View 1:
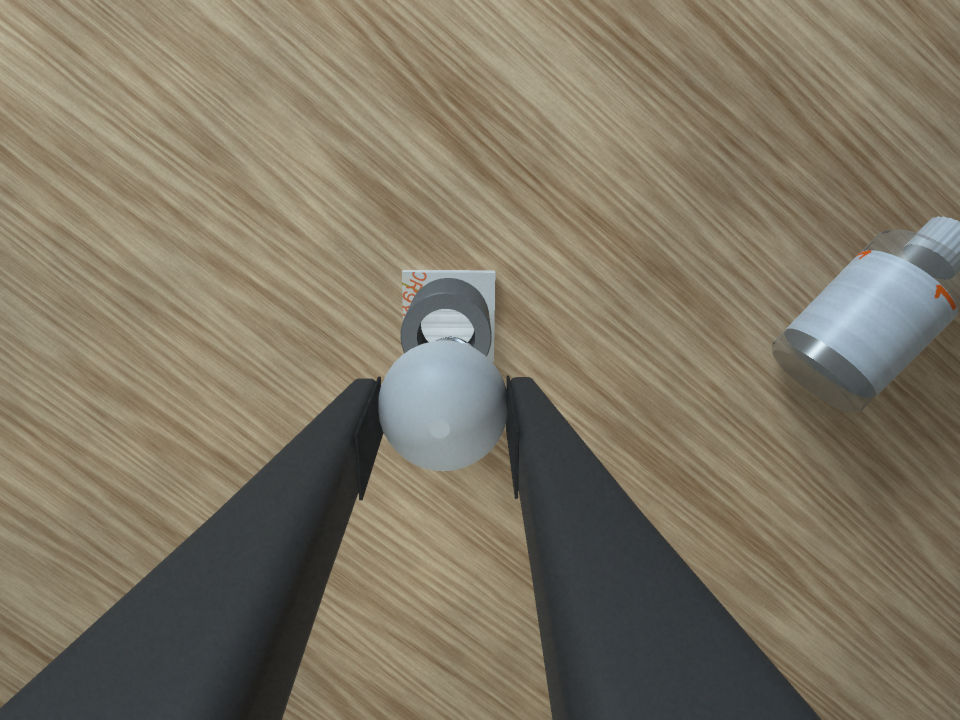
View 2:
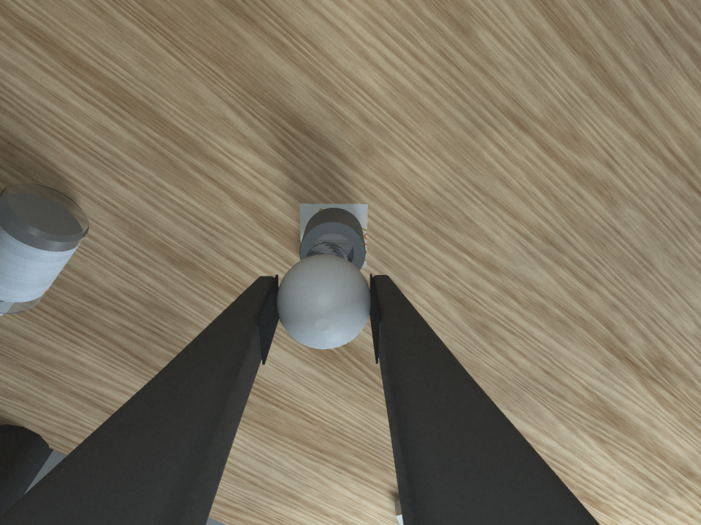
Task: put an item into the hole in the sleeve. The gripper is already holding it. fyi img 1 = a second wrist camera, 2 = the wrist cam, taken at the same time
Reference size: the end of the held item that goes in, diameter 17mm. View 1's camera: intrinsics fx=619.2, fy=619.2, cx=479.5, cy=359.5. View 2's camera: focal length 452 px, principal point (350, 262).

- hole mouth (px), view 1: (446, 337)
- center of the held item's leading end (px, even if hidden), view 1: (450, 363)
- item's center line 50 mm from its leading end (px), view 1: (440, 427)
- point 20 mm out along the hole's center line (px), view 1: (443, 355)
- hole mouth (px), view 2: (332, 253)
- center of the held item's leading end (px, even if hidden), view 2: (326, 260)
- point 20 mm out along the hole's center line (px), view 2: (331, 269)
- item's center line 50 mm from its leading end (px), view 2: (322, 322)
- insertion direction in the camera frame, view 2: [-0.01, -0.33, 0.94]
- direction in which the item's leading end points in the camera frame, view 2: [-0.03, -0.37, 0.93]
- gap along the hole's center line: 18.1 mm
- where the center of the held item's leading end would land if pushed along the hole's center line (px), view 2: (328, 247)
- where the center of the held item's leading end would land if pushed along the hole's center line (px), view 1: (452, 346)
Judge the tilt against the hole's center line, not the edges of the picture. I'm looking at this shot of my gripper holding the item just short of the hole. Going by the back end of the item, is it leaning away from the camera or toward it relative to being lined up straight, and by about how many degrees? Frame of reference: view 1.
Toward the camera, 2°
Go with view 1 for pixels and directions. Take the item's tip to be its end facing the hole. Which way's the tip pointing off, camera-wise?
Away from the camera.
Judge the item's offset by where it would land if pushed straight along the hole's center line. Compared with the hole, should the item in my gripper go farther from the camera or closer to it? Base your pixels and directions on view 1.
It should go closer to the camera.
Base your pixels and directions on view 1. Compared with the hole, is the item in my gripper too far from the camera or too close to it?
It's too far from the camera.
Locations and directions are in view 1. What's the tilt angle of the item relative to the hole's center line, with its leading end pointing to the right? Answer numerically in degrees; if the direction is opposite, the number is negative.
1
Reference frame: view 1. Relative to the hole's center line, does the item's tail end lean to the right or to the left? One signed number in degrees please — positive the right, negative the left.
-1
